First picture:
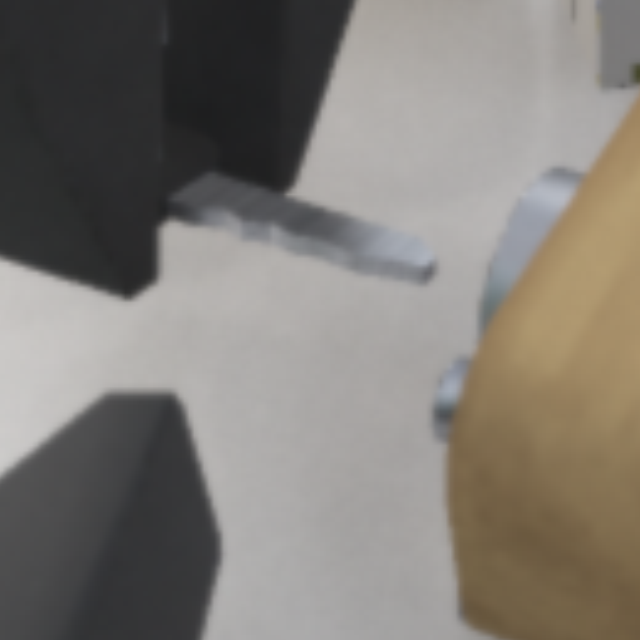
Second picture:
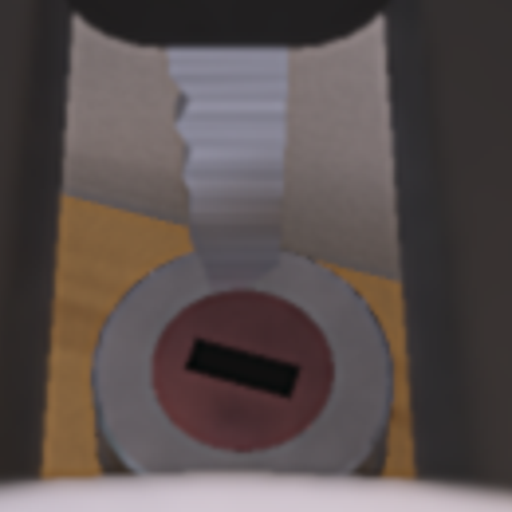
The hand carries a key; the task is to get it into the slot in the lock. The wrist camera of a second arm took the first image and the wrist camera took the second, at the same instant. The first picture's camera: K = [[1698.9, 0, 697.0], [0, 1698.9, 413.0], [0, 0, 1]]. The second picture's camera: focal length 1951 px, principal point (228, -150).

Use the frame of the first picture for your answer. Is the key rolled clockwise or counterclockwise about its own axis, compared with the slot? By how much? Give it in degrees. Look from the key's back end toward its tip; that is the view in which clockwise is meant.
17° counterclockwise

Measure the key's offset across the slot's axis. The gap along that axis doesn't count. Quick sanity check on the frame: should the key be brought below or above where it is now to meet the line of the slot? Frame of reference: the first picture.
Above

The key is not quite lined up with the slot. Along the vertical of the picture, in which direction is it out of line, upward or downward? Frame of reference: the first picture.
Downward

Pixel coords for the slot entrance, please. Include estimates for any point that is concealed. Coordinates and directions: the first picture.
(527, 280)

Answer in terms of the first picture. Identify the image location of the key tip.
(429, 271)

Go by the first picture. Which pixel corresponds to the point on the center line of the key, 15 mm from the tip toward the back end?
(290, 227)

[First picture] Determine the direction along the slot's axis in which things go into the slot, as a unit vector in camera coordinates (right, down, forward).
[0.93, 0.29, -0.22]

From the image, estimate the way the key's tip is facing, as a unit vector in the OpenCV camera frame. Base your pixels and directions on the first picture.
[0.93, 0.30, -0.22]

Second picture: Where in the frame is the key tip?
(226, 276)

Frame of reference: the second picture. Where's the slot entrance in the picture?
(242, 368)

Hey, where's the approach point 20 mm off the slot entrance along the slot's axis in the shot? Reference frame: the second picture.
(244, 203)

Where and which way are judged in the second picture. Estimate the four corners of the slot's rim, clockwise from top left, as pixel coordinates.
(195, 337), (301, 366), (290, 400), (183, 370)

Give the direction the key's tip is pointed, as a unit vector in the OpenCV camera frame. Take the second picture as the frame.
[0.00, 0.72, 0.70]

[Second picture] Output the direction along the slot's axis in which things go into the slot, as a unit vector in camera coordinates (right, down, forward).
[0.00, 0.72, 0.69]

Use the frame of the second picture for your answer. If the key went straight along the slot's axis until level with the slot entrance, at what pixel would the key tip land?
(226, 350)

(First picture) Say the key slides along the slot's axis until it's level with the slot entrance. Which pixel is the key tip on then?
(520, 299)
